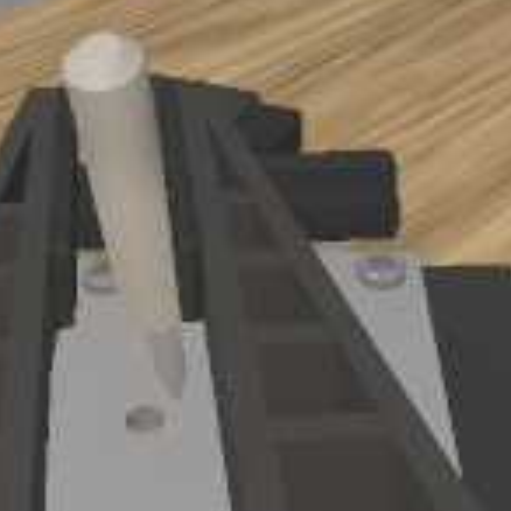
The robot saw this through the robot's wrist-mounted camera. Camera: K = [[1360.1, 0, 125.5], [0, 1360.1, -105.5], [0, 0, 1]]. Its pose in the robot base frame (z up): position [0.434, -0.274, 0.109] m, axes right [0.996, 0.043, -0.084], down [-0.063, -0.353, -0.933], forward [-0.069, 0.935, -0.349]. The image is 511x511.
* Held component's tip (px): (178, 398)
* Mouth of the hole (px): (145, 419)
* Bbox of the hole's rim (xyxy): [125, 406, 164, 433]
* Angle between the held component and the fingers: 69°
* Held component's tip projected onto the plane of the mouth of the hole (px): (180, 421)
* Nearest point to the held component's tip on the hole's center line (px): (143, 397)
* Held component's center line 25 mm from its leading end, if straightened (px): (163, 225)
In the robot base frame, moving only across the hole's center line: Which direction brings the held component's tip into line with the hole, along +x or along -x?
-x
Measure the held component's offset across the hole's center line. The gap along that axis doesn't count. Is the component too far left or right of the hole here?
right
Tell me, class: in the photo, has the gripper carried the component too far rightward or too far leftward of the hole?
It has carried it too far rightward.
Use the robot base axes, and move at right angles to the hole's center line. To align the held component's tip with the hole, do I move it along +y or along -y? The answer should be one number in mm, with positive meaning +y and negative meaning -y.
0.5
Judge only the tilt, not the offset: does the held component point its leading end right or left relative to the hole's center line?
Right
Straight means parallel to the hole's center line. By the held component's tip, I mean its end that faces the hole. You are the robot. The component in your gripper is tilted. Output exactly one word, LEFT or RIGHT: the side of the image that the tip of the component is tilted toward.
RIGHT
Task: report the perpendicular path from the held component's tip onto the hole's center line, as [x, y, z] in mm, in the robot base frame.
[-4.3, 0.5, 0.0]
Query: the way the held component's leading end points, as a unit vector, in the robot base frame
[0.07, 0.25, -0.97]
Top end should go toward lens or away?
away
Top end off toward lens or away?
toward
